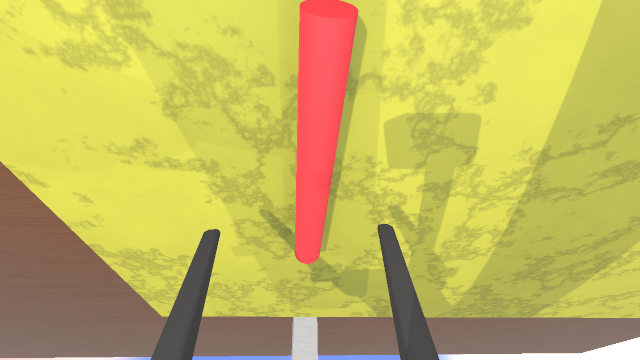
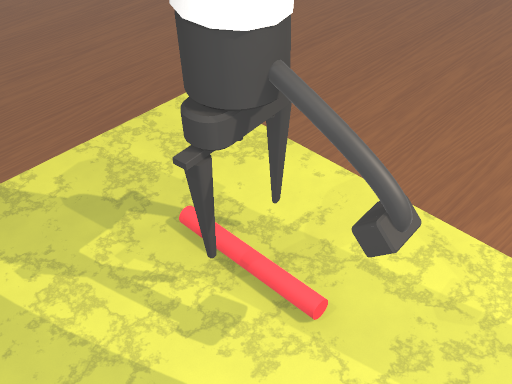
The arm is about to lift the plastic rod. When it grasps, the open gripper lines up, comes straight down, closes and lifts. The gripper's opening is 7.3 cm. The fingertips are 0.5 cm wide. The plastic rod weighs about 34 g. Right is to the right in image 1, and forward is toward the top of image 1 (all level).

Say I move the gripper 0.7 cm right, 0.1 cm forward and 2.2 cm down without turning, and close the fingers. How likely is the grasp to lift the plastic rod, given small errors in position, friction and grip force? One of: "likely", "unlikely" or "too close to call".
too close to call

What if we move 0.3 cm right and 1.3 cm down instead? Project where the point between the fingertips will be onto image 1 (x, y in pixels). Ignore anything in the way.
(305, 206)
